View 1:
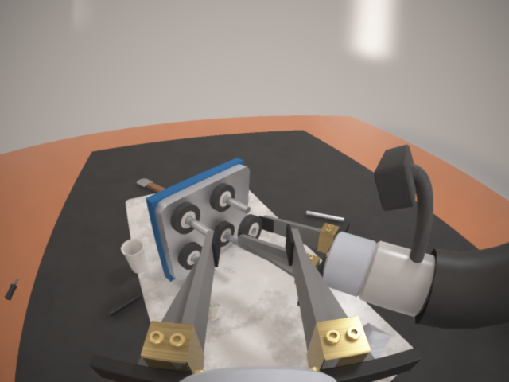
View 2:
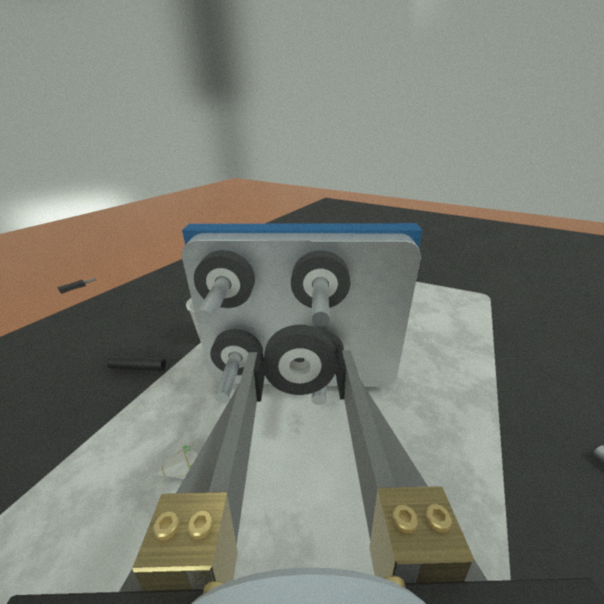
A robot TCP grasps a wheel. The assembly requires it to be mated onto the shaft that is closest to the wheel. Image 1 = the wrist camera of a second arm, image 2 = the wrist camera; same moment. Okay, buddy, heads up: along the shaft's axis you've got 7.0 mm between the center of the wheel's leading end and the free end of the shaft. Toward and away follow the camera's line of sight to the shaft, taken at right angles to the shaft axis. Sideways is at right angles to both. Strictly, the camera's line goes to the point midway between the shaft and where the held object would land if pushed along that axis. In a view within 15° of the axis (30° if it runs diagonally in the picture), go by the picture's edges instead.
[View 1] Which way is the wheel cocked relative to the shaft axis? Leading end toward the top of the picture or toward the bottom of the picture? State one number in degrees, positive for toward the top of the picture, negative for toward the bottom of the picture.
-7.2

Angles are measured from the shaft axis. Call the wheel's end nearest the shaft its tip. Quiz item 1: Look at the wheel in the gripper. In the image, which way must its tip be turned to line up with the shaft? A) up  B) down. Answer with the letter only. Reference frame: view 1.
A

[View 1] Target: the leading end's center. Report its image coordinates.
(246, 228)

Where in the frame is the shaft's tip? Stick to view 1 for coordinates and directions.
(248, 210)

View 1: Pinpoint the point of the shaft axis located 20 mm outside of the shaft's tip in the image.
(261, 217)

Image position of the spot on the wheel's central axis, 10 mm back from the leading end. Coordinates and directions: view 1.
(253, 231)

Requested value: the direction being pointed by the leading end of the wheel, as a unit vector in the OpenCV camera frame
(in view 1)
[-0.83, -0.22, 0.52]

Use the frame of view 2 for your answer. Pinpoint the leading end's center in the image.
(299, 354)

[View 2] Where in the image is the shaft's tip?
(320, 319)

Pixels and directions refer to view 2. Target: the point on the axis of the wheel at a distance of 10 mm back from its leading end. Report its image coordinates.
(299, 366)

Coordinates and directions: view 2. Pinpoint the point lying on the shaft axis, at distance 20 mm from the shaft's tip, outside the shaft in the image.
(320, 344)

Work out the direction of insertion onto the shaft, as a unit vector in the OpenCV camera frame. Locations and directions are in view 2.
[0.05, -0.53, 0.85]

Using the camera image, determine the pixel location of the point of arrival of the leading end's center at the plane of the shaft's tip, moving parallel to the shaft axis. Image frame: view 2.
(300, 345)

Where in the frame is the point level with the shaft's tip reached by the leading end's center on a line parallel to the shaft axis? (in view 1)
(241, 226)

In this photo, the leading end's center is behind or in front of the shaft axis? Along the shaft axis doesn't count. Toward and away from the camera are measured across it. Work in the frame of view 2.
behind

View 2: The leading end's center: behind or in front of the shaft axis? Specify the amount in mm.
17.6 mm behind

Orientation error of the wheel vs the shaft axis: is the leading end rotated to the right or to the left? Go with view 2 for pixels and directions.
left

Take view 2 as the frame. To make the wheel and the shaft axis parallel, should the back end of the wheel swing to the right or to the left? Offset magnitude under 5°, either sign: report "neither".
neither
